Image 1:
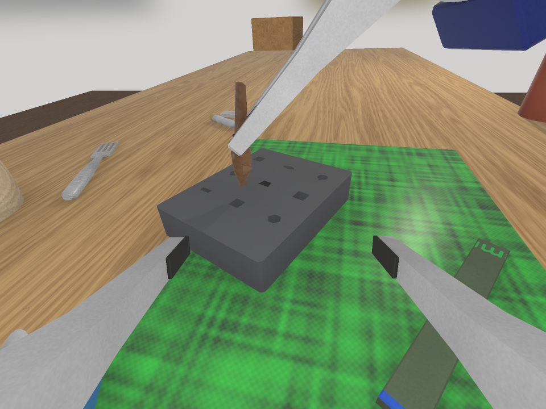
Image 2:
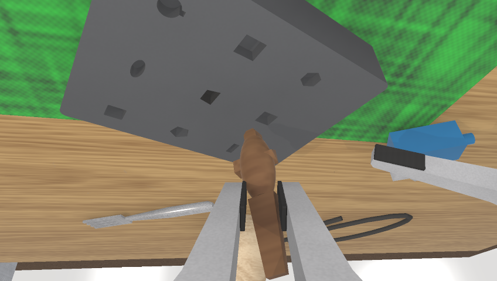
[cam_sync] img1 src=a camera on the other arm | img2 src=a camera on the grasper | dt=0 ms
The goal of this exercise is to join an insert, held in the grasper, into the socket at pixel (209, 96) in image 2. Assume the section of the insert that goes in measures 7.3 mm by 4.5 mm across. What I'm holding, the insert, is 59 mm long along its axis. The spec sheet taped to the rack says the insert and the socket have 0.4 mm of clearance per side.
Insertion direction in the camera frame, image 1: [0.04, 0.82, 0.57]

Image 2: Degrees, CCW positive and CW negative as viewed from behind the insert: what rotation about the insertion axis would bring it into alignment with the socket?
30°

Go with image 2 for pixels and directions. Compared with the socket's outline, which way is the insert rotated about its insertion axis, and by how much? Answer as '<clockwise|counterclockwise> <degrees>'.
clockwise 30
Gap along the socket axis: 8.4 mm
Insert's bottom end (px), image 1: [241, 185]
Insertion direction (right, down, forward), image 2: [-0.07, -0.84, 0.54]
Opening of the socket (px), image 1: [265, 183]

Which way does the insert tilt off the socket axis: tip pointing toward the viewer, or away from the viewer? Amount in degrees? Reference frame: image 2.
Away, 6°

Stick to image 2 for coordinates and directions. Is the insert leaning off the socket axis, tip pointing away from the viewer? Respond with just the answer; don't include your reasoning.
Yes
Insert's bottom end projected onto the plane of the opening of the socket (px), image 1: [243, 196]
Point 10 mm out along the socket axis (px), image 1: [264, 170]

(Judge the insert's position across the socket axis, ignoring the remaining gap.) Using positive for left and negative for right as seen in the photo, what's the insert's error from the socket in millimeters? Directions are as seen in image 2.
-16.4 mm

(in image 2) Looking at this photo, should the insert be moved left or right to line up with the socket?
It should be moved left.

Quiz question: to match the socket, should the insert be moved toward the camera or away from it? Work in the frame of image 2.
Toward it
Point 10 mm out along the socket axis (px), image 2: [209, 116]
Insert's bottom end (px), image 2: [250, 131]
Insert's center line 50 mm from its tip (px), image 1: [240, 103]
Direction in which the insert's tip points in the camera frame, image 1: [-0.06, 0.77, 0.63]
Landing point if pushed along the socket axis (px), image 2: [249, 115]
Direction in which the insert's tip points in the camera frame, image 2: [-0.14, -0.77, 0.62]
